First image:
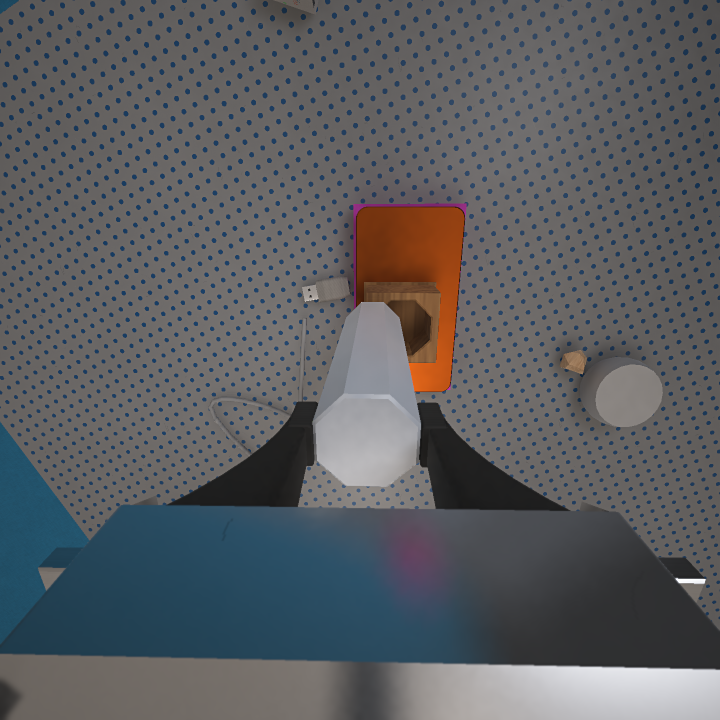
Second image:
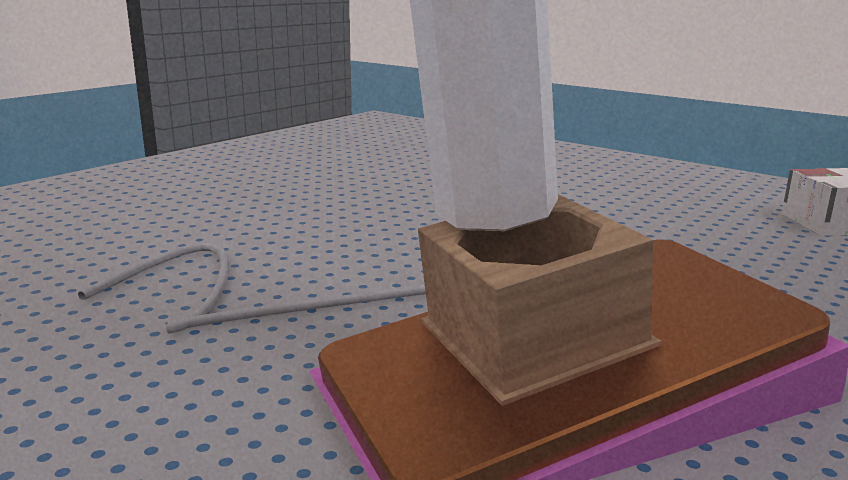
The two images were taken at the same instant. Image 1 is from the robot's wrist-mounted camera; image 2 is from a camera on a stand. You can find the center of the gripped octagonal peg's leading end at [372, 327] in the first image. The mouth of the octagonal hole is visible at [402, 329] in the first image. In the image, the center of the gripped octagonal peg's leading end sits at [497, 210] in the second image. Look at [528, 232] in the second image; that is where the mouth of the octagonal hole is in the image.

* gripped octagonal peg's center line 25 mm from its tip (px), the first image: [372, 338]
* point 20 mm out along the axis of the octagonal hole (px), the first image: [404, 337]
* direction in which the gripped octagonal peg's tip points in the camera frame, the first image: [0.05, -0.35, 0.94]
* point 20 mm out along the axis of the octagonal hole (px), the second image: [524, 170]
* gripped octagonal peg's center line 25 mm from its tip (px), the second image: [490, 135]
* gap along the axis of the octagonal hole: 1 mm
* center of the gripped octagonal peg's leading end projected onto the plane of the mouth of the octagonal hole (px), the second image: [497, 212]
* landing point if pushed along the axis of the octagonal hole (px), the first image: [372, 327]
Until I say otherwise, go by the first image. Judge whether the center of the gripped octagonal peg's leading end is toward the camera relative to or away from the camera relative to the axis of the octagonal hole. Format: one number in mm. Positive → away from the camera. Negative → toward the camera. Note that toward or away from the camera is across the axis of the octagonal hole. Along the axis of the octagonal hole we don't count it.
-5
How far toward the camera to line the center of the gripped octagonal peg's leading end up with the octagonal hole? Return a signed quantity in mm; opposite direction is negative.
-5
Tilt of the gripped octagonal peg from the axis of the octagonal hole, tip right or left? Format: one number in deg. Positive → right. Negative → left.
1
